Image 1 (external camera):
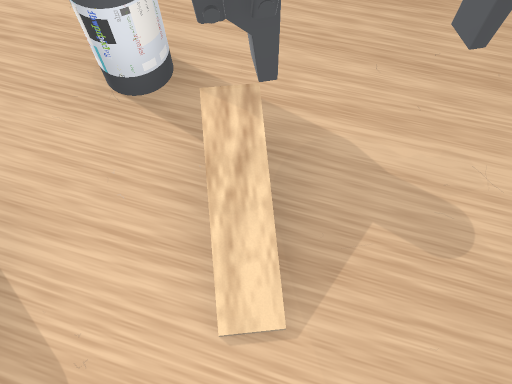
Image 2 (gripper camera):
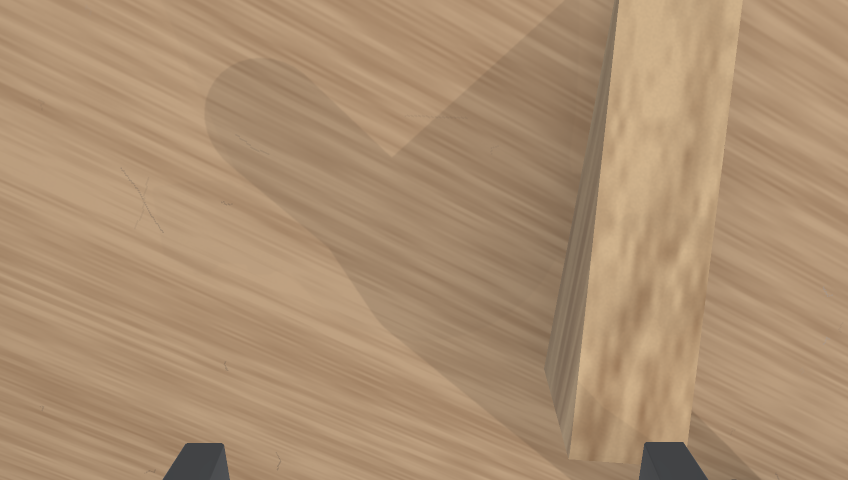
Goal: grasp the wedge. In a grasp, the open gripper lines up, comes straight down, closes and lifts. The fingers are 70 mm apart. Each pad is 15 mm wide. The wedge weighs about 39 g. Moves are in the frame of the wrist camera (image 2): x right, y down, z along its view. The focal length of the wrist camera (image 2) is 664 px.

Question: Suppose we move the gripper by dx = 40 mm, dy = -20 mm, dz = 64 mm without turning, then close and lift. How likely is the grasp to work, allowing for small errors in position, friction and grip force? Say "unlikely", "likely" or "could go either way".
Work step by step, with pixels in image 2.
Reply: Open fingertips: (447, 319) and (710, 317)
Their height above the table: 13 mm
Way in: clear.
The fingers overlap it by 20 mm from their tips.
Width at the pads: 31 mm
Once gripped, the pads press on it about 10° from head-on.
Weight: about 39 g
Center of mass: (630, 278), 12 mm horizontally from the middle of where it's gripped
The pads can hold that.
Answer: likely
